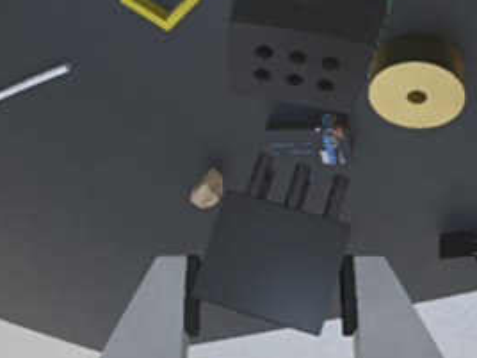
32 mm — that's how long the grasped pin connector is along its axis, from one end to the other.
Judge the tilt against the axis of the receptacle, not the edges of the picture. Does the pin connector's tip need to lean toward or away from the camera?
It needs to lean away from the camera.

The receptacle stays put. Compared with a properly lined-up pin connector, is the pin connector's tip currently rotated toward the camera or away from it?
The tip is rotated 16° toward the camera.

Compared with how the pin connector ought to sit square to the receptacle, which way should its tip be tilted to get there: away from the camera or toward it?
Away from the camera

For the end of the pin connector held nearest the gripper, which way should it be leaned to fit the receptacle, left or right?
right

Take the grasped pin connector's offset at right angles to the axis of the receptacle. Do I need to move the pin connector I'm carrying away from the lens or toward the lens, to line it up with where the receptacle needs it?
I need to move it away from the lens.

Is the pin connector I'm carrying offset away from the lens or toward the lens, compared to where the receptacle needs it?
It's offset toward the lens.

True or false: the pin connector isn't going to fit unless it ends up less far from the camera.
False

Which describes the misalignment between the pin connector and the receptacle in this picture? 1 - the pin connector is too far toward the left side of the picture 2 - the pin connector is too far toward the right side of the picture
2

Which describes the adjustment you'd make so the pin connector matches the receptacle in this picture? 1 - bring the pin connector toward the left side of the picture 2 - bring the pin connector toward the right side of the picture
1
